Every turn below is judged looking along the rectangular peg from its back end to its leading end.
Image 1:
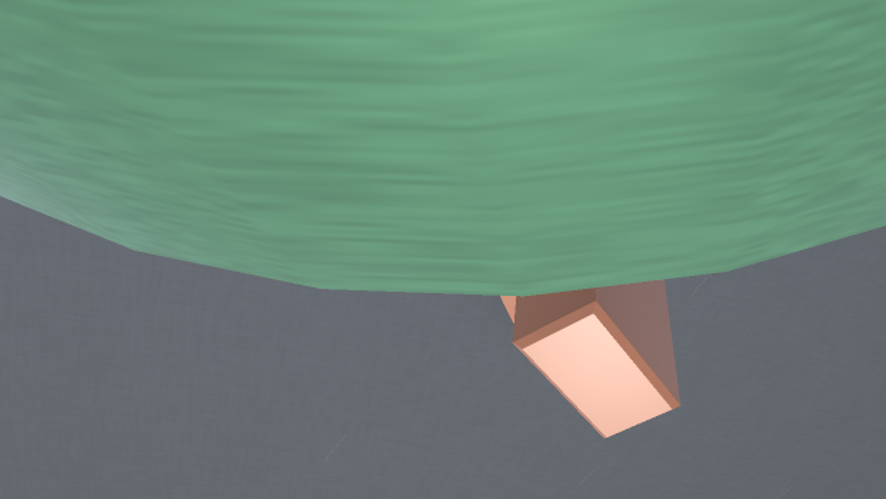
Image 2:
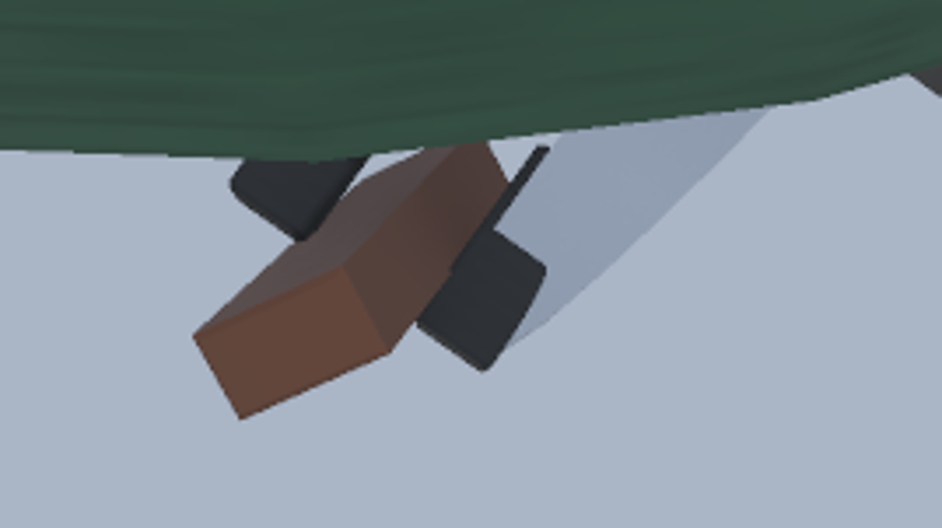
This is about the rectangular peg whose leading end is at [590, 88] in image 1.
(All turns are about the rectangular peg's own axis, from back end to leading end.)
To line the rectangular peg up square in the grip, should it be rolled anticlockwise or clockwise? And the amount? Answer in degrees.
Clockwise, 29°

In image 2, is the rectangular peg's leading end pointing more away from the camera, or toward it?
Toward

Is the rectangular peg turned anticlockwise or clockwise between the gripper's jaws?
Anticlockwise
